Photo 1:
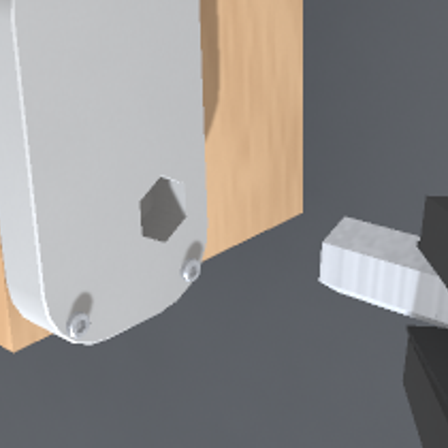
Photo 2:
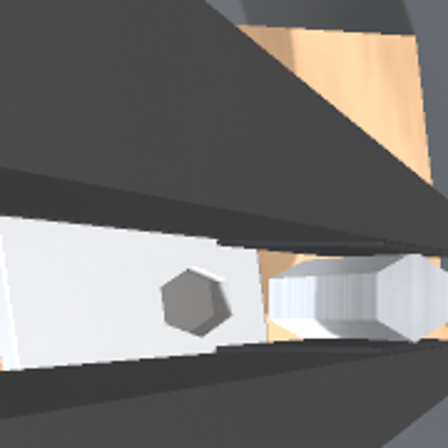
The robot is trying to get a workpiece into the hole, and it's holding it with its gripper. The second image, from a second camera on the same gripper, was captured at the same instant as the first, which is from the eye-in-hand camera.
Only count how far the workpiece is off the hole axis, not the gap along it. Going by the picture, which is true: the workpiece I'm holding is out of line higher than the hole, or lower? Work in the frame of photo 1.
higher

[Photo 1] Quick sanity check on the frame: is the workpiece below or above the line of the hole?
Above

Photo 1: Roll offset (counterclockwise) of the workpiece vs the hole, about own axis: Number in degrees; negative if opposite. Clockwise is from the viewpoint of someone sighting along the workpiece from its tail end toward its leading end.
-7

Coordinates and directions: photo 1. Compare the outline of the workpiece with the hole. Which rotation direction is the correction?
Counterclockwise

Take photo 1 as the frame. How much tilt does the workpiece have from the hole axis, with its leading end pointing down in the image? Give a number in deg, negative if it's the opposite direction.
0

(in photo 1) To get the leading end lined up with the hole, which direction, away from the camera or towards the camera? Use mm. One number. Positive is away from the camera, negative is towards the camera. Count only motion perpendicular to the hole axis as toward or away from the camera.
-3

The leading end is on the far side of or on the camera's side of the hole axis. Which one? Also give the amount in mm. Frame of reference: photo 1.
Far side, 3 mm

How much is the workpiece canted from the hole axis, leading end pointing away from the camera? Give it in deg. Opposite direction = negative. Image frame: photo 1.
+1
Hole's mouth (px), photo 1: x=163, y=209
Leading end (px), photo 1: x=341, y=254
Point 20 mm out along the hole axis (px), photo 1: x=259, y=240
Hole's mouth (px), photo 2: x=197, y=301
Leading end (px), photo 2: x=304, y=299
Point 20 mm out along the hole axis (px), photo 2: x=246, y=301
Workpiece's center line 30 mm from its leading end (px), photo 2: x=408, y=296
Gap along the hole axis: 32 mm
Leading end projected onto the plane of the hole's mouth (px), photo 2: x=218, y=299
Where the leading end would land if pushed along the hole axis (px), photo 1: x=177, y=204
